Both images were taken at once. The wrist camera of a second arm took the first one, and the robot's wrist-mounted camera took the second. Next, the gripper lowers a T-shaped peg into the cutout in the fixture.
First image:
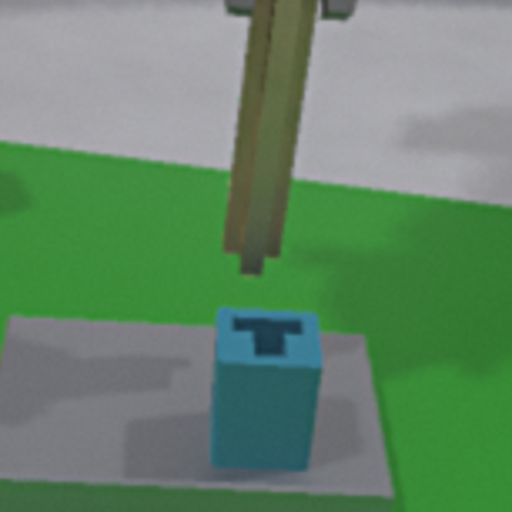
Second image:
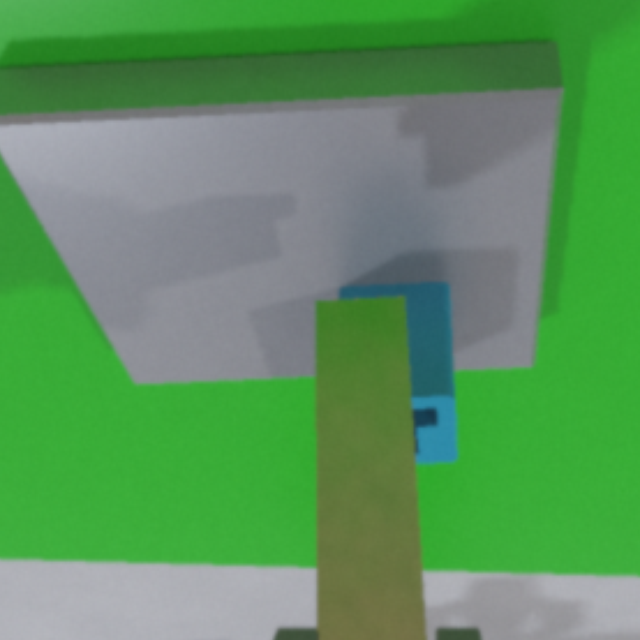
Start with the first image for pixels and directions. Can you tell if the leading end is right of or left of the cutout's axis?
left

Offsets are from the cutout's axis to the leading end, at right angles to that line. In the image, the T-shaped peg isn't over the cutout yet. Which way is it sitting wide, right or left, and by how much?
Left, 5 mm

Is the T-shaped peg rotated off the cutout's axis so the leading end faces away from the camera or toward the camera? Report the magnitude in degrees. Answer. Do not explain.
0°

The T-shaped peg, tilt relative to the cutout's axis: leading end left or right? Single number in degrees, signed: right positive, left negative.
-2

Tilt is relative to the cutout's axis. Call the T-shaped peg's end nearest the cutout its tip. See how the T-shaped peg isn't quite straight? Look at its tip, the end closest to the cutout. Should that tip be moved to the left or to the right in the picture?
Right

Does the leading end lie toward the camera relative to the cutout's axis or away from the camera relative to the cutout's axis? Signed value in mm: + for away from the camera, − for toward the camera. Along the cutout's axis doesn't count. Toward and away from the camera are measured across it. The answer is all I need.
29

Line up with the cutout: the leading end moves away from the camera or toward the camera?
toward

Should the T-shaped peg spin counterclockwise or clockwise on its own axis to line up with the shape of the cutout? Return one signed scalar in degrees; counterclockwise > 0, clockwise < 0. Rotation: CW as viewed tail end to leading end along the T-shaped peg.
2

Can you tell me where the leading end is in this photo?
[250, 263]

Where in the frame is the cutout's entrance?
[269, 337]

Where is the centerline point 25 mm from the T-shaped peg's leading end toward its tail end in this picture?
[265, 156]

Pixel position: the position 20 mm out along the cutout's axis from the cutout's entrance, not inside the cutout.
[278, 248]

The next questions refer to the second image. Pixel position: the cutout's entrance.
[398, 433]

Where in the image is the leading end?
[364, 325]

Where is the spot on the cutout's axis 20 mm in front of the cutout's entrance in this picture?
[399, 530]

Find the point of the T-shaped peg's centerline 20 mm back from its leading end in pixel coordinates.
[368, 435]

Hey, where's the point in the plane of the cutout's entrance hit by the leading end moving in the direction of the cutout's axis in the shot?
[364, 322]

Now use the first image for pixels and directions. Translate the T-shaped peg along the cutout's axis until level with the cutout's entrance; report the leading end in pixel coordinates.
[250, 265]

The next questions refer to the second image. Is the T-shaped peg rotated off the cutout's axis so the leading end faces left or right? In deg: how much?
left, 2°
